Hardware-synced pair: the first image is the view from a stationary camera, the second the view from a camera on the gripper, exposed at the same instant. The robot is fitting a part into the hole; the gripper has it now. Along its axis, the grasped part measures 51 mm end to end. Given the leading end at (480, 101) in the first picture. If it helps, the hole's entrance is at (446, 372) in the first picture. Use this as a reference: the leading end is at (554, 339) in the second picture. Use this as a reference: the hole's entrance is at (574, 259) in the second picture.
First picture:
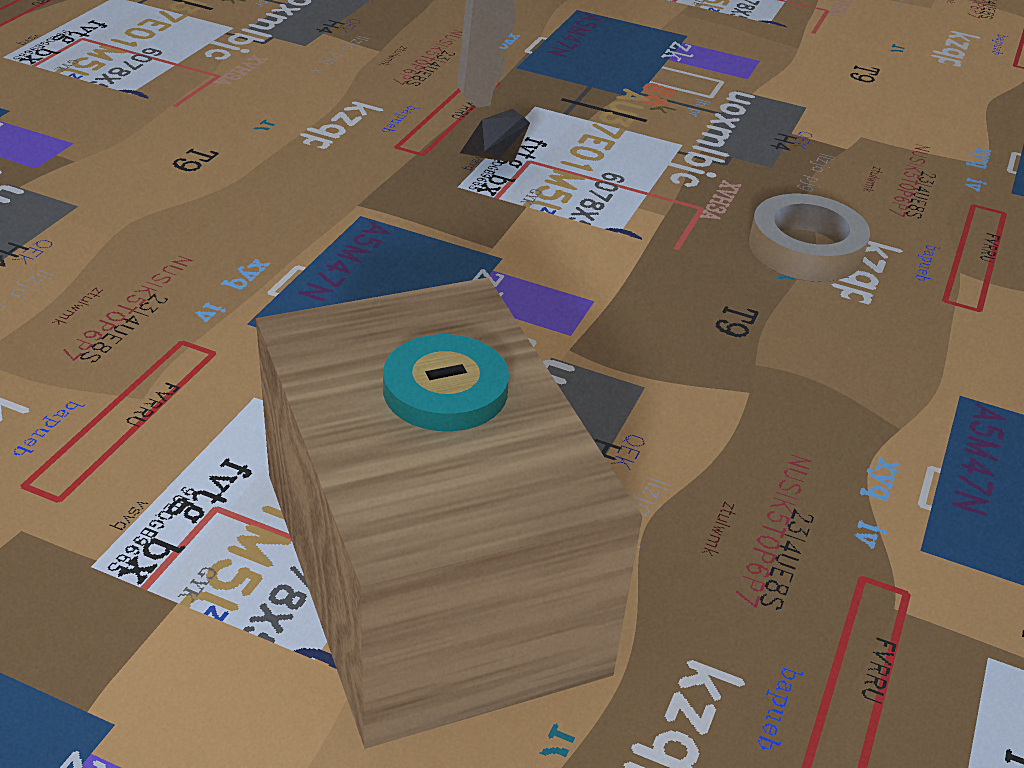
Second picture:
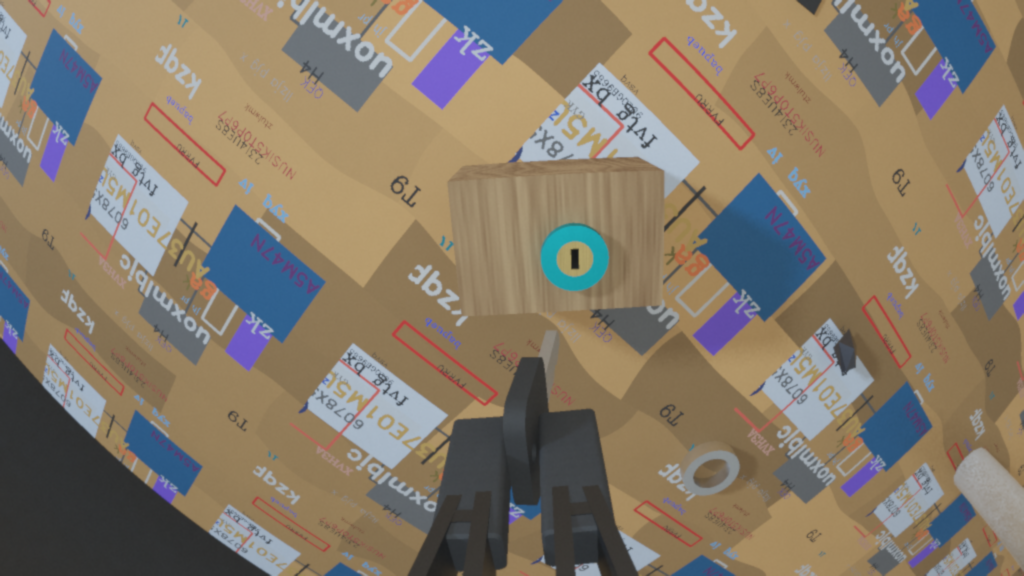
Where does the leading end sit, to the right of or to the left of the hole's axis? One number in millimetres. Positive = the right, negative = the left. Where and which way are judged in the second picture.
-11.0

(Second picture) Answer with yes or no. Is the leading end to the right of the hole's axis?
no
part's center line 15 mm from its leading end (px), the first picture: (490, 23)
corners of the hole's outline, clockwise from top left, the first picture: (424, 371), (462, 364), (467, 373), (429, 380)
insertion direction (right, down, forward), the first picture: [-0.06, 0.77, 0.64]
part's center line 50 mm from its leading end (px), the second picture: (520, 464)
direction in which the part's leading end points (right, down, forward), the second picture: [0.19, -0.35, 0.92]
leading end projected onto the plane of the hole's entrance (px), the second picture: (545, 261)
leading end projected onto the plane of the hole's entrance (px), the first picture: (465, 405)
